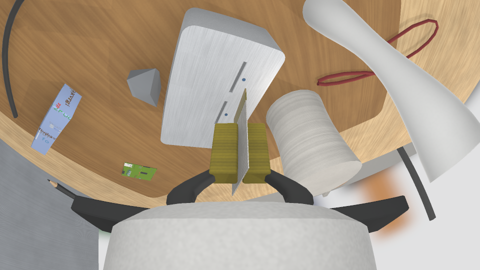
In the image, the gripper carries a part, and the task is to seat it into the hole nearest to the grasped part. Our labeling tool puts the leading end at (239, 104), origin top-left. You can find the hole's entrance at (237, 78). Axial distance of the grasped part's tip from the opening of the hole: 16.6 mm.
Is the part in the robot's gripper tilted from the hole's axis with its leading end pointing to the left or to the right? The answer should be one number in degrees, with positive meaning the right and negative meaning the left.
9

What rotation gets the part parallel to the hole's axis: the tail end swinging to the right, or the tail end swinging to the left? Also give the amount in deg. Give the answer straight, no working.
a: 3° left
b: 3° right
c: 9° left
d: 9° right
d

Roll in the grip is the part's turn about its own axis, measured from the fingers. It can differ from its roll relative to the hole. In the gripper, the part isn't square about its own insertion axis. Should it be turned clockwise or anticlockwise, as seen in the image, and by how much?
anticlockwise, 16°

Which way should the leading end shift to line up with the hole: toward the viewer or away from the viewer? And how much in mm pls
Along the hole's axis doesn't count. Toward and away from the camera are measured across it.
4.4 mm toward

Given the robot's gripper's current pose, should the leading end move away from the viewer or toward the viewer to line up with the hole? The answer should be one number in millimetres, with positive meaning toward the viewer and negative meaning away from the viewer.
4.4

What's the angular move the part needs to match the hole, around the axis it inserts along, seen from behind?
6 degrees clockwise

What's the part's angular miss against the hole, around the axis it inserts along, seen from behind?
6 degrees counterclockwise

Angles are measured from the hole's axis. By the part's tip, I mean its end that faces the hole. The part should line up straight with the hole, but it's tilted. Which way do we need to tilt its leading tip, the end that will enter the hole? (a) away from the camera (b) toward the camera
b
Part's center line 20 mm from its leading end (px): (239, 131)
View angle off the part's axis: 37°
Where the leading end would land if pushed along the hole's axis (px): (234, 85)
